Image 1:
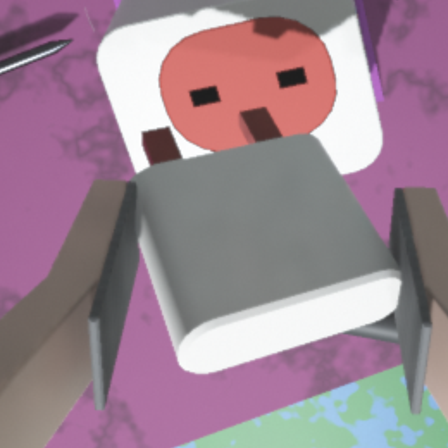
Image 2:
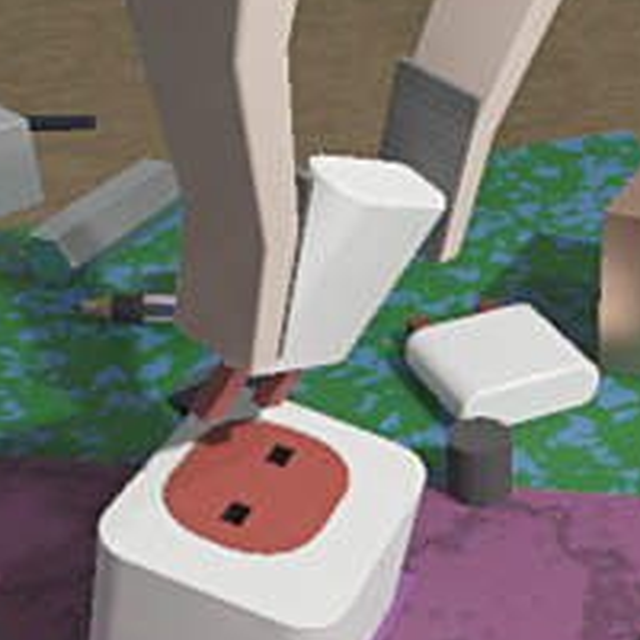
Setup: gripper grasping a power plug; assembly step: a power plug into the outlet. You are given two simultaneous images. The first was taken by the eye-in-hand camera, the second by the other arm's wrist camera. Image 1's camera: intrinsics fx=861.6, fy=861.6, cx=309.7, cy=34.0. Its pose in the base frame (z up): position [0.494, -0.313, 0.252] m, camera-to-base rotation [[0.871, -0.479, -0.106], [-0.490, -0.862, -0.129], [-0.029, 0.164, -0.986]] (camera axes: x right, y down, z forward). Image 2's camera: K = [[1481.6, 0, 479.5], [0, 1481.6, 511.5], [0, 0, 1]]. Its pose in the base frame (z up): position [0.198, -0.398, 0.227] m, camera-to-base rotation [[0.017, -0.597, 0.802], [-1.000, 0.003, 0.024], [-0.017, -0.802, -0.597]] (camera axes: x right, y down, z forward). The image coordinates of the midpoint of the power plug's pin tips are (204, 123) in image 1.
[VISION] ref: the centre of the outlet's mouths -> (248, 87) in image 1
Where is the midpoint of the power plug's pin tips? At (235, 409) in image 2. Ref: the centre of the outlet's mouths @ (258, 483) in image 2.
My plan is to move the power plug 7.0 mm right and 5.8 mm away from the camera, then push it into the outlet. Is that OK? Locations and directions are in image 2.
Not yet. Swing the power plug's tail end 22° left and 13° towards the camera, pivoting on its tip. Twist it 15° counterclockwise, as seen from its tail end. Then make that move, and push it straight in.
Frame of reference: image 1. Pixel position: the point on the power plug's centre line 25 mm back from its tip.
(241, 203)
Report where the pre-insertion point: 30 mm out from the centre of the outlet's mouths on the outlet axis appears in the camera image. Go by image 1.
(242, 151)
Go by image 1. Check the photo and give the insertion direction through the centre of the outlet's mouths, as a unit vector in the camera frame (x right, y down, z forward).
[-0.03, -0.40, 0.92]
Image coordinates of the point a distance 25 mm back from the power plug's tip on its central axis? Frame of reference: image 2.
(300, 309)
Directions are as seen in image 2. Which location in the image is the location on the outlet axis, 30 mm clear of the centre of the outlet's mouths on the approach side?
(277, 370)
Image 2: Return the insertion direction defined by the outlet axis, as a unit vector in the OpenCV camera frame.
[-0.22, 0.73, 0.64]
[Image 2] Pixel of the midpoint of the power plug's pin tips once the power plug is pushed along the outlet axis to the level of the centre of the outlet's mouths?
(222, 496)
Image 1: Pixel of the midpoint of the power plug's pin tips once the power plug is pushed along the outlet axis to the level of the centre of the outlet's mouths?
(212, 76)
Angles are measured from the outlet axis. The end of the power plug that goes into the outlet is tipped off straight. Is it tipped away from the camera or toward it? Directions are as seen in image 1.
toward
